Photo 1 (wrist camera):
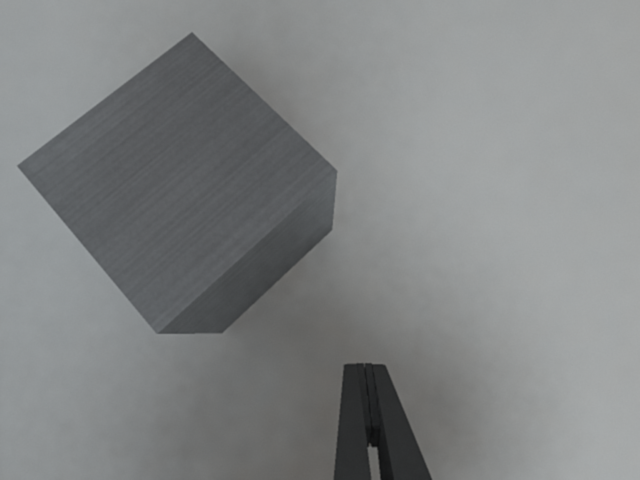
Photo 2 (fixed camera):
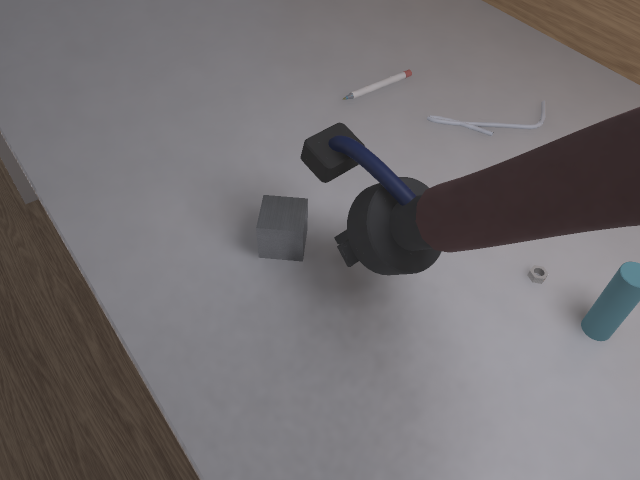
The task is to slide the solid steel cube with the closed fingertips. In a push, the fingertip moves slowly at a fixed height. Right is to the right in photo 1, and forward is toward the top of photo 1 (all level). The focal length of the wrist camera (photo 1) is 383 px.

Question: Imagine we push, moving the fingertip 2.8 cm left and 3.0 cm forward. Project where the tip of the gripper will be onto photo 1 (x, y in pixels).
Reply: (256, 255)

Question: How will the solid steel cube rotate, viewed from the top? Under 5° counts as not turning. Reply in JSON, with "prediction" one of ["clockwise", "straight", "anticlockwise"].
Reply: {"prediction": "straight"}

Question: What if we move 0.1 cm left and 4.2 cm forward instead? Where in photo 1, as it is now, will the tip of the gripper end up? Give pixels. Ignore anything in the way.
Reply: (354, 211)

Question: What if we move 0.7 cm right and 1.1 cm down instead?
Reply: (383, 367)

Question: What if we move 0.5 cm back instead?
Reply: (364, 394)

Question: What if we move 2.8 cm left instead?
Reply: (251, 371)
